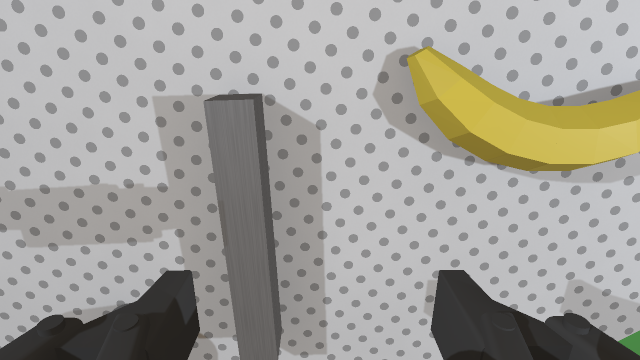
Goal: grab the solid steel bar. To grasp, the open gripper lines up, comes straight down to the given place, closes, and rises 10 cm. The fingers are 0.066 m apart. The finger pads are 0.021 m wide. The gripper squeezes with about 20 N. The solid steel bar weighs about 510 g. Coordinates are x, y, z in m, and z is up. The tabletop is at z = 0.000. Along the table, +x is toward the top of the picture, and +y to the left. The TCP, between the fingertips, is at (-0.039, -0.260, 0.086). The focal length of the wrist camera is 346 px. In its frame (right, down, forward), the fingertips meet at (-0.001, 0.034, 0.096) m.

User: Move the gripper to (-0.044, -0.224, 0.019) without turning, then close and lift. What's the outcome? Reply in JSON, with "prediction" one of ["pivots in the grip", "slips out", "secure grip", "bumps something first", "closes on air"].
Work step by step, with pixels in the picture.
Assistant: Open fingertips: (167, 215) and (309, 215)
Their height above the table: 0.019 m
Way in: clear.
The fingers overlap it by 0.005 m from their tips.
Width at the pads: 0.020 m
Once gripped, the pads press on it head-on.
Weight: about 510 g
Center of mass: (250, 238), 0.016 m horizontally from the middle of where it's gripped
The pads can hold that.
Answer: {"prediction": "secure grip"}
